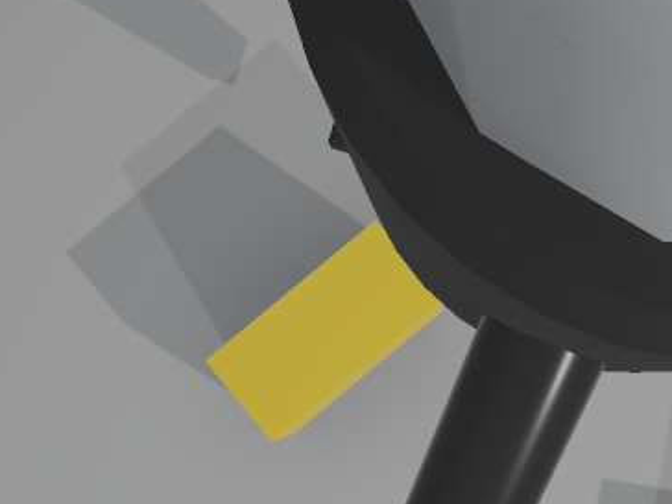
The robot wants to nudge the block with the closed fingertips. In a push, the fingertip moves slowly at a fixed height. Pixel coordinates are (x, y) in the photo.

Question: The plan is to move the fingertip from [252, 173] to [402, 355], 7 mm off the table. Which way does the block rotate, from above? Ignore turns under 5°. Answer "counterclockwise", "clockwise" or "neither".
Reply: clockwise

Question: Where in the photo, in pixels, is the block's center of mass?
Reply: [332, 333]

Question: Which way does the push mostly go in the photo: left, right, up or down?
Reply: down
